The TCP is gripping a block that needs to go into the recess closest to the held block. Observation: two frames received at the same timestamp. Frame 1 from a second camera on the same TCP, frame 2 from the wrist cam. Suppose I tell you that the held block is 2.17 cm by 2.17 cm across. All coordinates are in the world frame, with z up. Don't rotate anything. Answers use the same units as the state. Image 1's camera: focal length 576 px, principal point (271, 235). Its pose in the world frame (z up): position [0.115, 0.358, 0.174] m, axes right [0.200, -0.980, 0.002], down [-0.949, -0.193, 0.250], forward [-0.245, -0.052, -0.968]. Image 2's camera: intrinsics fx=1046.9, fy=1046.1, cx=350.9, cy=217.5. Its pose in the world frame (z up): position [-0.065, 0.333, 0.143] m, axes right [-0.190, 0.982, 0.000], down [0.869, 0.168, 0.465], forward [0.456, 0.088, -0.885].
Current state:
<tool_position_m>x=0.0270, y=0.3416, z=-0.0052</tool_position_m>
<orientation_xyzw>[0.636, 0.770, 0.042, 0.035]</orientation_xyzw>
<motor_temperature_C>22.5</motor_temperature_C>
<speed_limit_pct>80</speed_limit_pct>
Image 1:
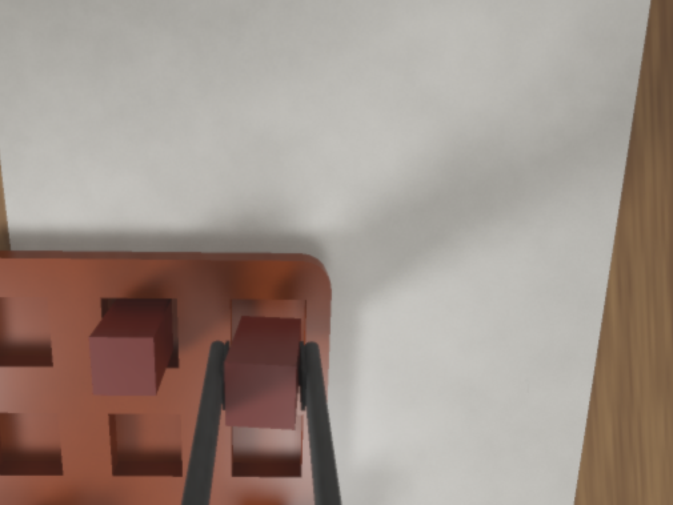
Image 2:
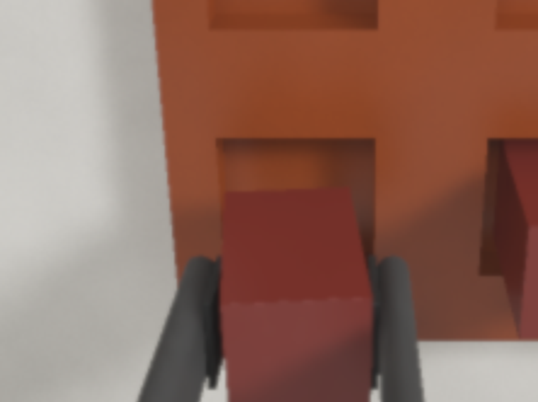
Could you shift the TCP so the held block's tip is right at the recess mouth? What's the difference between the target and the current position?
x=-0.0014, y=0.0009, z=-0.0113
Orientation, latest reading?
[0.636, 0.770, 0.042, 0.035]
